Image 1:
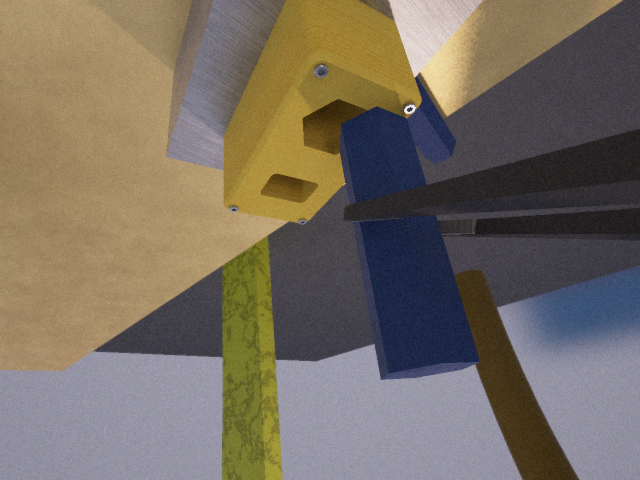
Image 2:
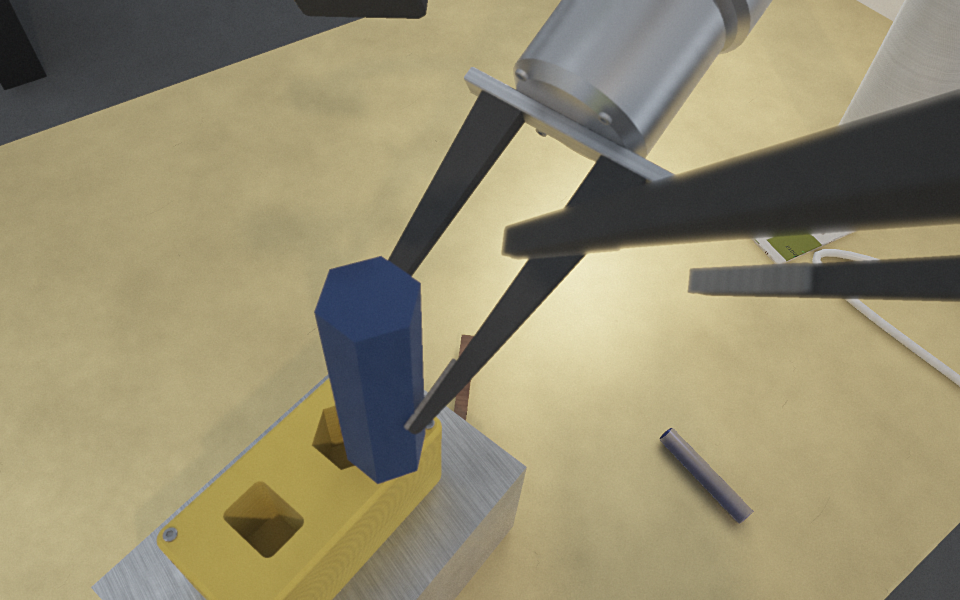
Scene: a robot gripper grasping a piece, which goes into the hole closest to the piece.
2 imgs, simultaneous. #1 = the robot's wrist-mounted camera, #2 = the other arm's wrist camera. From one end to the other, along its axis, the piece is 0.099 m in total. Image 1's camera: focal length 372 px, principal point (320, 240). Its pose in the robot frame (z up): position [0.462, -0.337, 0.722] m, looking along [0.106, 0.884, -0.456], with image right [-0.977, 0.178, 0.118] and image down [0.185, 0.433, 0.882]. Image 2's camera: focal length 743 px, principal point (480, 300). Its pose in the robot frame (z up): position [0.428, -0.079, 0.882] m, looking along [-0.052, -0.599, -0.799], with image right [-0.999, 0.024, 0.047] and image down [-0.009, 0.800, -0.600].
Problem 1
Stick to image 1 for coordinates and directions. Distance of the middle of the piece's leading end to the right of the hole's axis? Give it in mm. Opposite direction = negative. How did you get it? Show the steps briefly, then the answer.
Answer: Tip at (371, 134), hole at (336, 129)
Gap along the axis ≈ 1.1 mm
Pushed straight in, it lands at (371, 132)
Its miss has a component of 33.2 px to the right
Scale that way ≈ 2.35 px/mm
Offset = 33.2 / 2.35 = 14.1 mm
Final answer: 14.1
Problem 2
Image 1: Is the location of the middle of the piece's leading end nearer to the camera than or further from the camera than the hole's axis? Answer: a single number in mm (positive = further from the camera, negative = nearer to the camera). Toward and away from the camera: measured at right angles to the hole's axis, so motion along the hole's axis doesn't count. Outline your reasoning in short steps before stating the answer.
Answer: Image 1: tip at (371, 134), hole at (336, 129)
Image 2: tip at (387, 446), hole at (351, 432)
Let g be the gap along the axis, d the offset away from image 1's camera, and s the offset to the right in image 1
s ≈ 14.1 mm
In image 1 it looks 5.2 mm out along the axis: 0.73 g + 0.68 d - 0.04 s = 5.2
In image 2 it looks -8.4 mm out along the axis: 0.46 g - 0.87 d - 0.18 s = -8.4
Solving: g = 1.1 mm, d = 7.3 mm
Final answer: 7.3
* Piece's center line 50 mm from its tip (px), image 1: (395, 235)
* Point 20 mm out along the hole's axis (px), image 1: (343, 166)
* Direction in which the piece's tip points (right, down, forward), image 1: [-0.12, -0.88, 0.45]
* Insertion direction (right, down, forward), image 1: [-0.12, -0.88, 0.46]
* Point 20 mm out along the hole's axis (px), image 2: (347, 408)
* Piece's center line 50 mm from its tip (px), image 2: (379, 382)
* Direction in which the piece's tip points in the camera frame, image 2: [-0.05, 0.60, 0.80]
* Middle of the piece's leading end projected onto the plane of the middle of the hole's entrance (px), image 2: (387, 447)
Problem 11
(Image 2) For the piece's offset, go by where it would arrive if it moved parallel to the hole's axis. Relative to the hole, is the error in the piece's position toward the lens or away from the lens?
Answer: Toward the lens
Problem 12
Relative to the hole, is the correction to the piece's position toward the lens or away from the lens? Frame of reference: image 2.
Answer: Away from the lens
